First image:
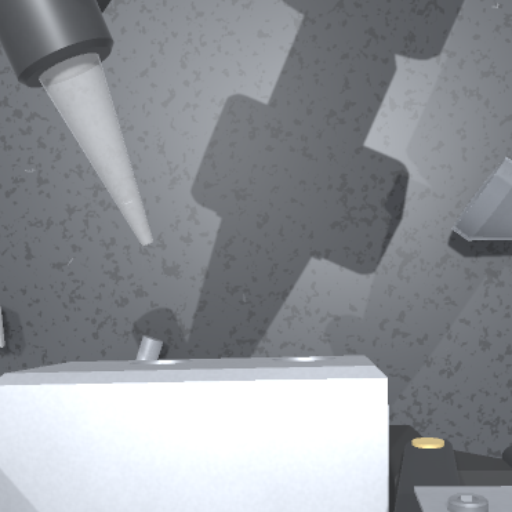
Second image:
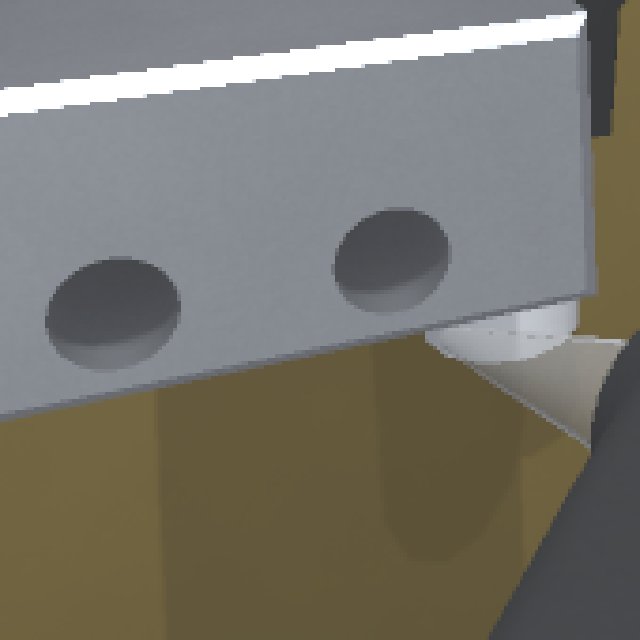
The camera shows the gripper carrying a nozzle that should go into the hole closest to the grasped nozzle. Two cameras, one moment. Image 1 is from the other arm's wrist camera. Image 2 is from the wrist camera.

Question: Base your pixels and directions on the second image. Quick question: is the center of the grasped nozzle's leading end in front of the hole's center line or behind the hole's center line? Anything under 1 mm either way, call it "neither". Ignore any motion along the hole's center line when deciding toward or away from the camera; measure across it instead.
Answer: in front
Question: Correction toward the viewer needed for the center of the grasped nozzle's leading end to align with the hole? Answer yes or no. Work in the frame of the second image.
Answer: no
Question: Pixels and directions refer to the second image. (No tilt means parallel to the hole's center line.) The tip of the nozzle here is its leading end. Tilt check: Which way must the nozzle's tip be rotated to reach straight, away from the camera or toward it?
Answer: The tip must be rotated 4.4° toward the camera.
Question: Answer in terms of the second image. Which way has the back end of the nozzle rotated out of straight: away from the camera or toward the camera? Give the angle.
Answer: Toward the camera, 4.4°
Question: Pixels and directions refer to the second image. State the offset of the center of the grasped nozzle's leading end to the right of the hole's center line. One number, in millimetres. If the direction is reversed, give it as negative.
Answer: 1.7
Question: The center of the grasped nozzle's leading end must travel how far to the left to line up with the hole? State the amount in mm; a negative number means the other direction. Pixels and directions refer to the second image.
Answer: 1.7
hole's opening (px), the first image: (161, 362)
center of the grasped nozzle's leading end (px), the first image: (148, 244)
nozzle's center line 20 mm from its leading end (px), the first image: (100, 137)
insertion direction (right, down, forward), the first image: [0.03, 0.99, 0.12]
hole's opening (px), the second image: (392, 261)
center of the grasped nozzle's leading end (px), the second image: (450, 339)
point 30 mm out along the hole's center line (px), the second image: (460, 405)
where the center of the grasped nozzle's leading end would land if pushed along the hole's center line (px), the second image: (402, 242)
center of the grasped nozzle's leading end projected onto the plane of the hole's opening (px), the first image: (153, 362)
